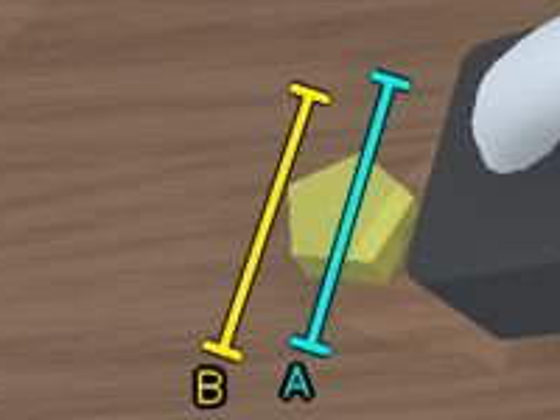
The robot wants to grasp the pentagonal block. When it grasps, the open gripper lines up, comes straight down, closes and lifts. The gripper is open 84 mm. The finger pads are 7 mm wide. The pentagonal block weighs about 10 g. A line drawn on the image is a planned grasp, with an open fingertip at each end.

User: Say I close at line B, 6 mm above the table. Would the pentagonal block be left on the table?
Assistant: Yes.
